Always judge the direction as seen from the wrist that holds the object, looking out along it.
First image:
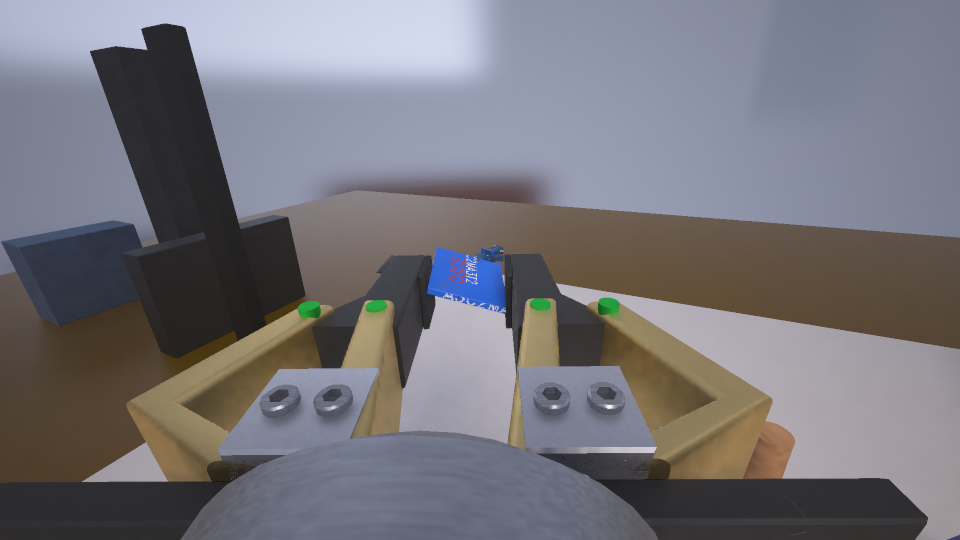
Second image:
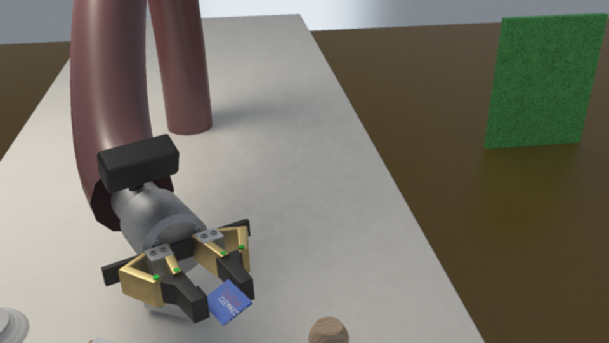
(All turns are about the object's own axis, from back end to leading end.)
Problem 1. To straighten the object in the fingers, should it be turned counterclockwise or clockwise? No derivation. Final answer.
Counterclockwise
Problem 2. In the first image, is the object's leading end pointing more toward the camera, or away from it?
Away
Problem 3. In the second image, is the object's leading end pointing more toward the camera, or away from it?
Toward
